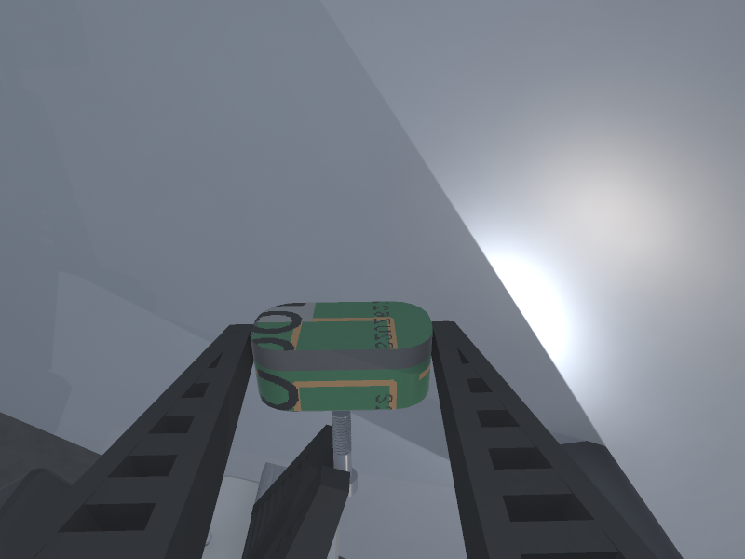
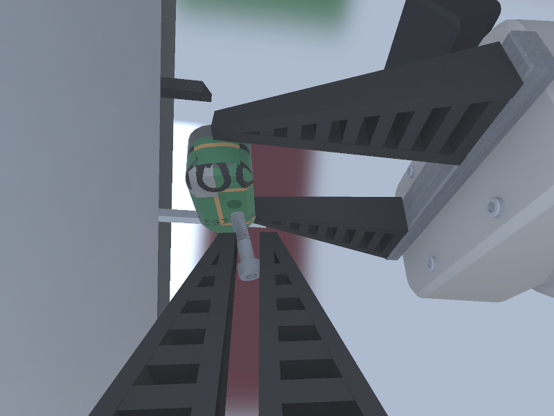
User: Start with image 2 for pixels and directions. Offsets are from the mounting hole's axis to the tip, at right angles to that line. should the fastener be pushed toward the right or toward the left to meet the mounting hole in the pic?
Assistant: toward the left

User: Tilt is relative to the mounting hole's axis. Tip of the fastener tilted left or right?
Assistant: Left

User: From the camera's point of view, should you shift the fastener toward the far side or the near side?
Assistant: The near side
